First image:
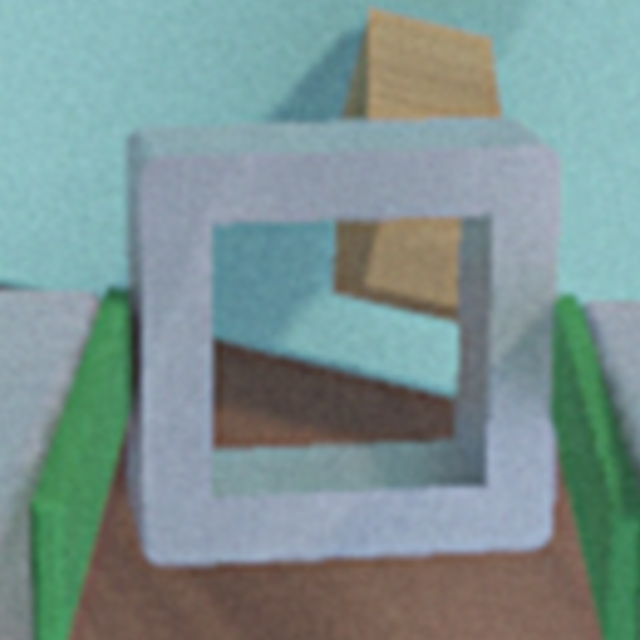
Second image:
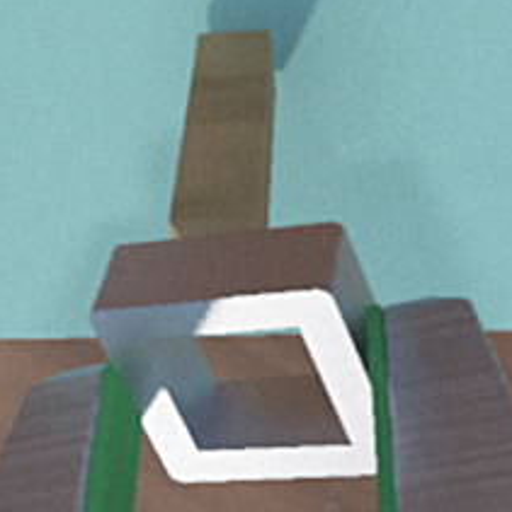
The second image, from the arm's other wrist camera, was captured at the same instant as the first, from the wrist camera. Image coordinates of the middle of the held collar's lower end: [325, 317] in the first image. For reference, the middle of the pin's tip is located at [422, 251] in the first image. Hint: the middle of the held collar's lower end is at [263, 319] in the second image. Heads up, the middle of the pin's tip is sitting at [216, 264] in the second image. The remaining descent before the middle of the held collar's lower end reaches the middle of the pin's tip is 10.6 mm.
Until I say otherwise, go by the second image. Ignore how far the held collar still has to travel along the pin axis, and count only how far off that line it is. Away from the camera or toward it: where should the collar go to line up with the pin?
Away from it
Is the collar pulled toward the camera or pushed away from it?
pulled
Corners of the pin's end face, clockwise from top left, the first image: [388, 194], [482, 218], [457, 307], [363, 284]
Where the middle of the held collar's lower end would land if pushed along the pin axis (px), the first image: [328, 259]
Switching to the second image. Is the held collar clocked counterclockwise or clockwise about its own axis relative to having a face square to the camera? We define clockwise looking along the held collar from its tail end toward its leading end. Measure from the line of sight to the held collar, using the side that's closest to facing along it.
Counterclockwise
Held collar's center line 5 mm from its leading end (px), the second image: [253, 361]
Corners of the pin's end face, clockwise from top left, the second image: [184, 242], [242, 240], [247, 287], [190, 288]
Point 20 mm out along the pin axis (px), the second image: [200, 408]
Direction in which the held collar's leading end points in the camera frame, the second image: [0.25, -0.54, 0.80]
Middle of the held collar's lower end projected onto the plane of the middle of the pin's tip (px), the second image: [267, 248]
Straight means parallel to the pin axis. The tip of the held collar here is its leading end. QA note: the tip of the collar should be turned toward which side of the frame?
Left
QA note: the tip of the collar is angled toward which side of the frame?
Right
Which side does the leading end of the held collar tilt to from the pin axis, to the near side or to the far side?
Near side
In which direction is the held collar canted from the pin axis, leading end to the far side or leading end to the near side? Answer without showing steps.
Near side
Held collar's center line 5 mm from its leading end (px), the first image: [340, 340]
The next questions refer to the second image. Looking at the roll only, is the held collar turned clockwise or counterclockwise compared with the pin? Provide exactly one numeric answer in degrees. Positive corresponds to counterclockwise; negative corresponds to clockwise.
+13
